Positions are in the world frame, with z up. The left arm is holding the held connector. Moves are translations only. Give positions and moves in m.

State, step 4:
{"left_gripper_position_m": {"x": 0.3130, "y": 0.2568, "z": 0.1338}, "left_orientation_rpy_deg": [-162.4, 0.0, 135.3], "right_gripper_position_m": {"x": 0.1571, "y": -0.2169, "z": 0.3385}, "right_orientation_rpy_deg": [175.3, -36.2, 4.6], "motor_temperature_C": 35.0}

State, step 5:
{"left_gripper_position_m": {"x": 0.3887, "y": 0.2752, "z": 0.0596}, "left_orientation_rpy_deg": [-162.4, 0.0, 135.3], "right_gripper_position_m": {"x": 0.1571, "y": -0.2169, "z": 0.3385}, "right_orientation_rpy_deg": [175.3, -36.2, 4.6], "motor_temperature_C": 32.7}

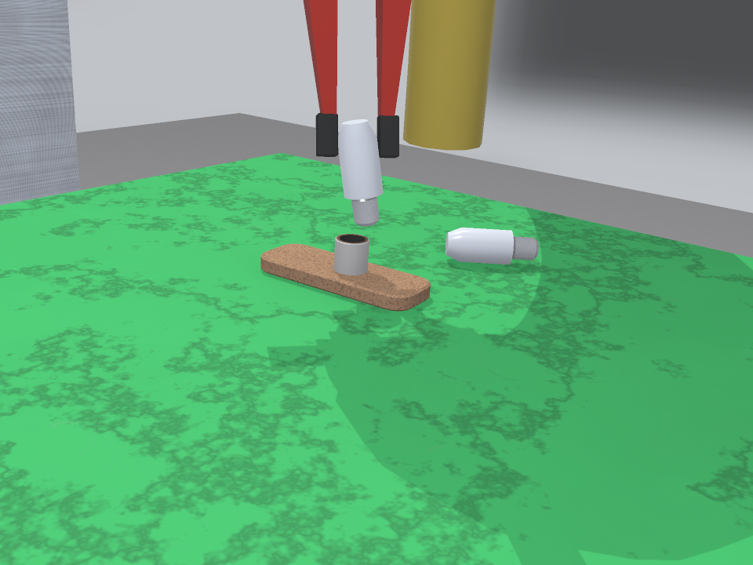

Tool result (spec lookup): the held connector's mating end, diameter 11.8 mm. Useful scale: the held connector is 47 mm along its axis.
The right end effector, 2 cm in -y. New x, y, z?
{"x": 0.1571, "y": -0.2369, "z": 0.3385}
